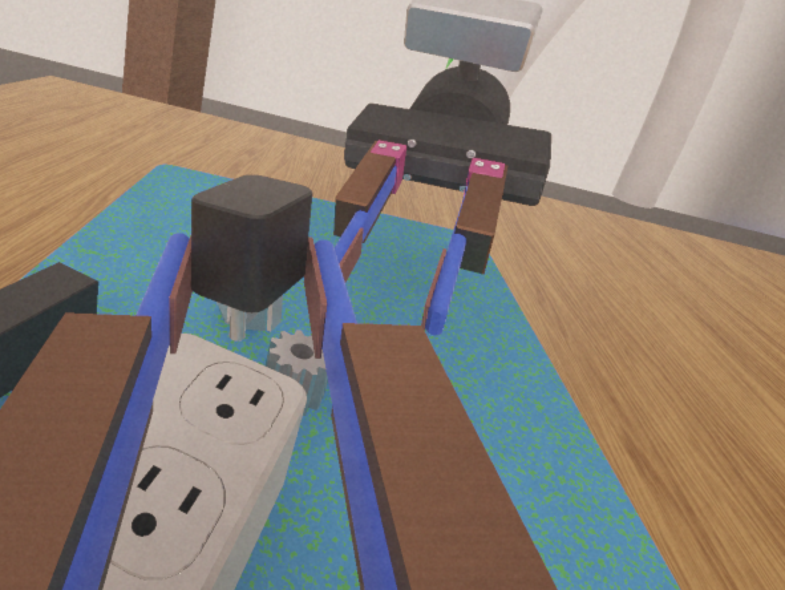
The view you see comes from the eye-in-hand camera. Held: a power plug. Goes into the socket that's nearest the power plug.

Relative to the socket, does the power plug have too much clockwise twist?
Yes.

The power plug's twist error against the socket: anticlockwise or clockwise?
The twist error is clockwise.

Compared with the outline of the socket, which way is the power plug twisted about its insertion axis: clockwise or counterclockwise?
It's twisted clockwise.

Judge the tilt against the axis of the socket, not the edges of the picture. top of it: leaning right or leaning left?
left

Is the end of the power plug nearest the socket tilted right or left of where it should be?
right

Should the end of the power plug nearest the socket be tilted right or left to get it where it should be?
left

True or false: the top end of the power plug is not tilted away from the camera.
False

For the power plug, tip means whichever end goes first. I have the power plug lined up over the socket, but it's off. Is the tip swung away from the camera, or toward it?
Toward the camera.
